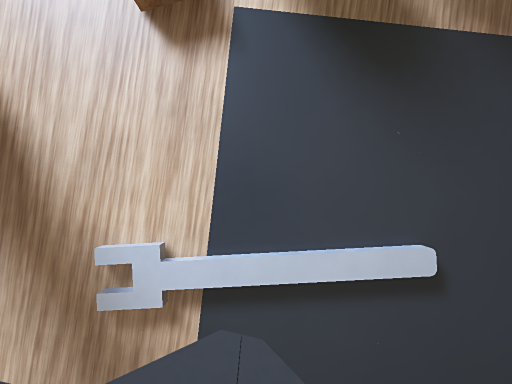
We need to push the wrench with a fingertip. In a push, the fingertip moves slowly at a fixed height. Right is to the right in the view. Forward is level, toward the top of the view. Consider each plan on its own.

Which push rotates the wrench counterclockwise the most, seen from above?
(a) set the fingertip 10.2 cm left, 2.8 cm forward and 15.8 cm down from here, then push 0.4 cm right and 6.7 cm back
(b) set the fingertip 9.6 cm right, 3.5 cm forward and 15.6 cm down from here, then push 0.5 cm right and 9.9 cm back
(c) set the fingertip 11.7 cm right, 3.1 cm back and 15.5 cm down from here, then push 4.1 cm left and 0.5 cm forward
(a)

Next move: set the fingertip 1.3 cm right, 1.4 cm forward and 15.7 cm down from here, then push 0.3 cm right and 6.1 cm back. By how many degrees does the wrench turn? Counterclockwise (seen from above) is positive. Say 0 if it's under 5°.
-20

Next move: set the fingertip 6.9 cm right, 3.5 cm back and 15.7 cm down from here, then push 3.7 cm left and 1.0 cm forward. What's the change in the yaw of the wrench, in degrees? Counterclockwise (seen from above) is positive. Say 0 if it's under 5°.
0

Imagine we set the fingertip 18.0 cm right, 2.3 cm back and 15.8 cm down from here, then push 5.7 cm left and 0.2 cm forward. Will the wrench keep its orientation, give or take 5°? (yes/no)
yes
